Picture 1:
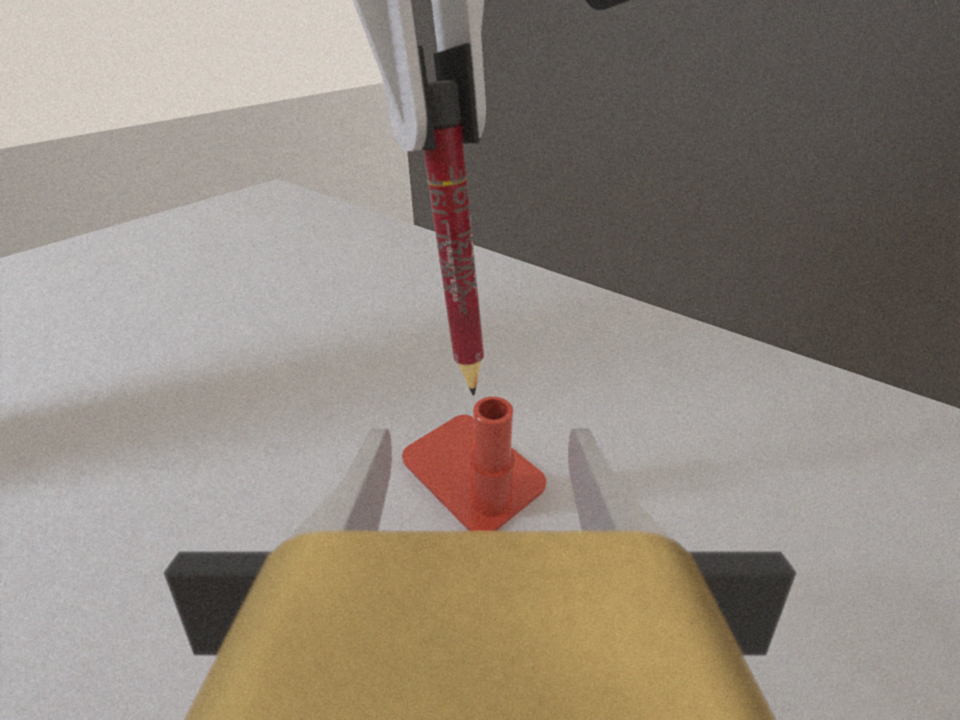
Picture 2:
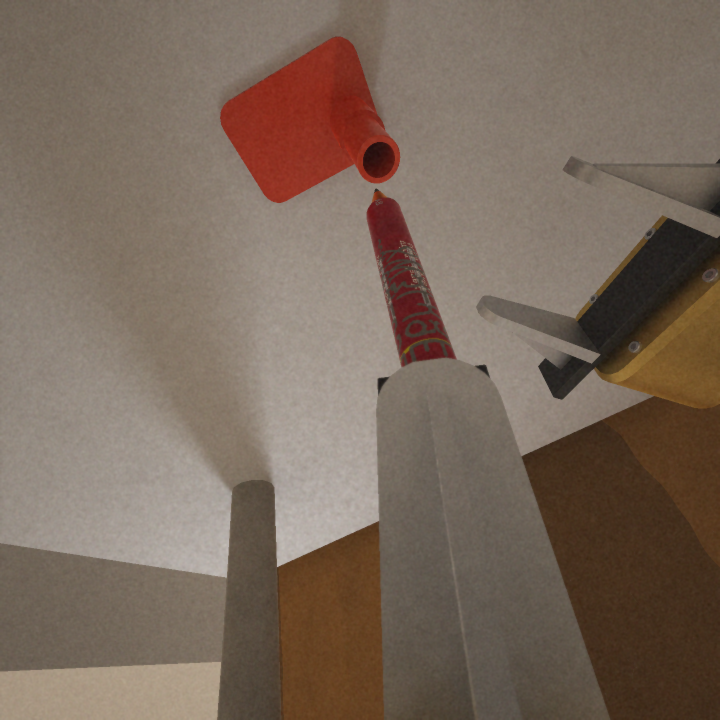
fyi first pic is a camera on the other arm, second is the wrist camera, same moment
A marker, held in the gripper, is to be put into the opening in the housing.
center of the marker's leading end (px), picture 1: [473, 394]
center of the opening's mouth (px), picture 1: [493, 409]
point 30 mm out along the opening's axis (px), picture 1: [494, 355]
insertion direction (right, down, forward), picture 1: [0.00, 0.79, 0.62]
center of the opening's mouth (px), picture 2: [378, 160]
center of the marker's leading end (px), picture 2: [376, 190]
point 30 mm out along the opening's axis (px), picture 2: [398, 188]
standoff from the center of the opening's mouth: 9 mm
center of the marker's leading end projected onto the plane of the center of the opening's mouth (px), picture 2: [371, 182]
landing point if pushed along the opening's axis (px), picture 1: [473, 409]

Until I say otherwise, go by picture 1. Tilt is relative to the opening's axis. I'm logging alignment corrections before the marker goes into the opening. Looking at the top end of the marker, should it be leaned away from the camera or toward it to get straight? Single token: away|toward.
toward

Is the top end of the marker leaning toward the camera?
No

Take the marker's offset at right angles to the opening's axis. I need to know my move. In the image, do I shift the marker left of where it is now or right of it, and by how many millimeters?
Right of it, 9 mm

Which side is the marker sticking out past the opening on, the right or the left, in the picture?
left

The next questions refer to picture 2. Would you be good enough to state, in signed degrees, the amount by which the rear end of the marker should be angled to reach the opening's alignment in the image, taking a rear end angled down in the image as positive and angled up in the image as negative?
-3°

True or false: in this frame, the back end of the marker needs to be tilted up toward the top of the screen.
True
